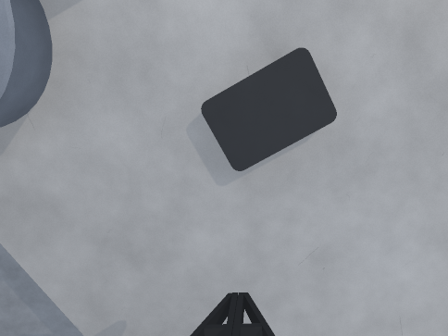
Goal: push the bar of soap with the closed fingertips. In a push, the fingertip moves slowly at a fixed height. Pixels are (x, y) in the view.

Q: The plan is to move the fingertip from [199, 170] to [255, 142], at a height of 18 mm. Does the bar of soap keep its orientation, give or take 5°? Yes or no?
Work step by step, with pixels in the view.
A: In the view, it goes mostly right.
The center of mass is at [268, 112].
The push's line passes below the center of mass.
Pushing right, below the center of mass, turns it counterclockwise.
Answer: No
